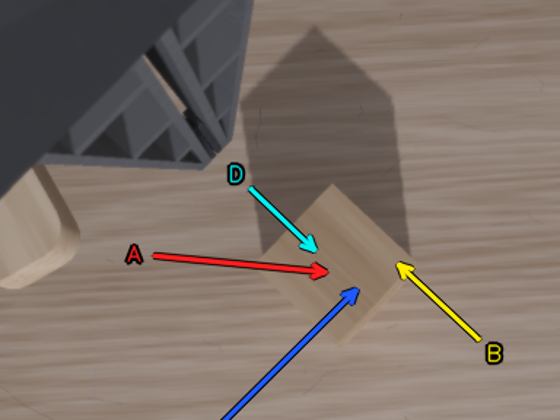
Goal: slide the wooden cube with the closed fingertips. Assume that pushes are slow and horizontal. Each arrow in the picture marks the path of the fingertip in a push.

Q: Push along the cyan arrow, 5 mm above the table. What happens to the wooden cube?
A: It slides along with almost no turn.
